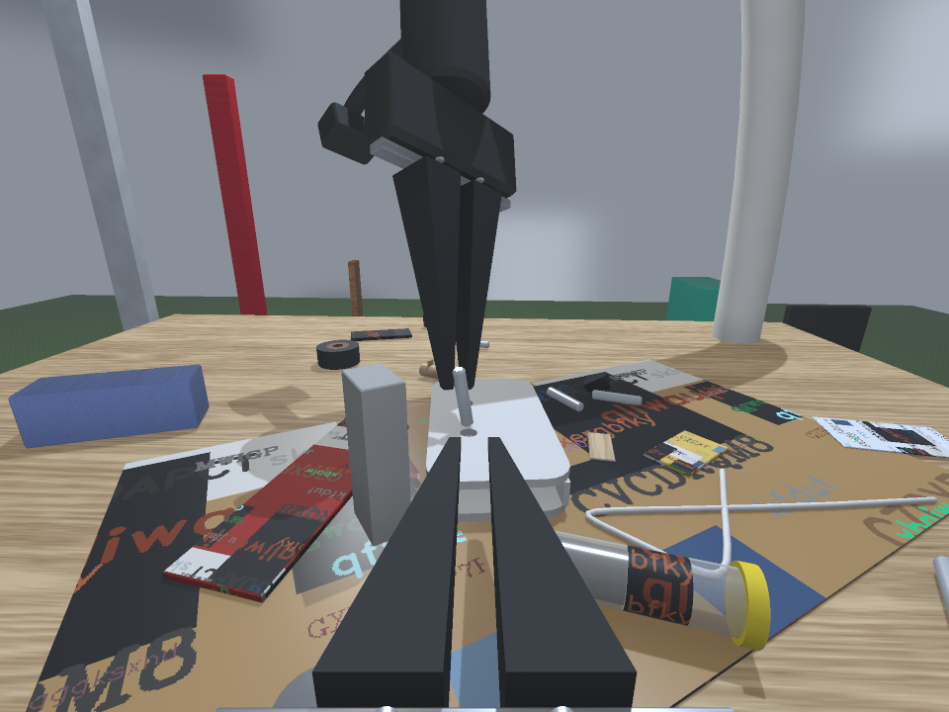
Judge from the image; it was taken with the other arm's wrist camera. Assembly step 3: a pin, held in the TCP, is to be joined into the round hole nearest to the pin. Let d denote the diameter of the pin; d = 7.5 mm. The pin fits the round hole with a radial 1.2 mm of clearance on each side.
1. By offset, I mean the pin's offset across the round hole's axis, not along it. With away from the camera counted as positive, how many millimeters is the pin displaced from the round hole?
7 mm
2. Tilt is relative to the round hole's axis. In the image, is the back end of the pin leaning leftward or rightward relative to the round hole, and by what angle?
Leftward, 8°
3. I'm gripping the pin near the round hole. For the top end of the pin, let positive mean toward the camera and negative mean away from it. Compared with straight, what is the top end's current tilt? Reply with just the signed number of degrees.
9
